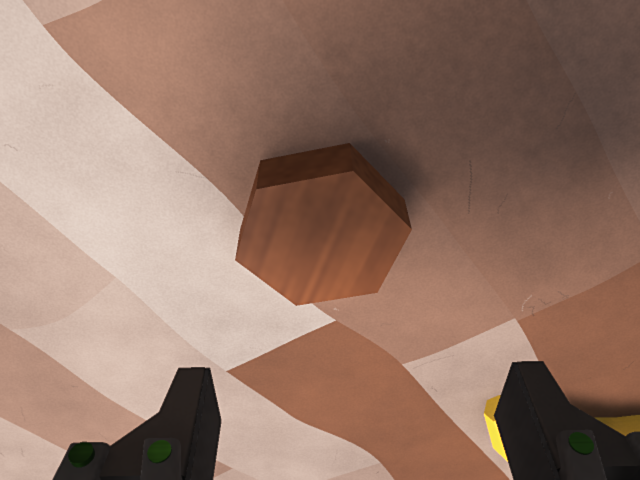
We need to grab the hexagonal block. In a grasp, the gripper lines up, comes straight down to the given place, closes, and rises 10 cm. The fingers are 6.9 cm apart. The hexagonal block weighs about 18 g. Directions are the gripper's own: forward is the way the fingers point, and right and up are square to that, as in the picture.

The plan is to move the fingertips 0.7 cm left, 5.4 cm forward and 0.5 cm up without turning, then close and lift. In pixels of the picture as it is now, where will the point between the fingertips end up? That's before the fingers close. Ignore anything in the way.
(325, 237)

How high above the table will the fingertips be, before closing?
0.9 cm

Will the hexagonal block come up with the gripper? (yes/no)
yes
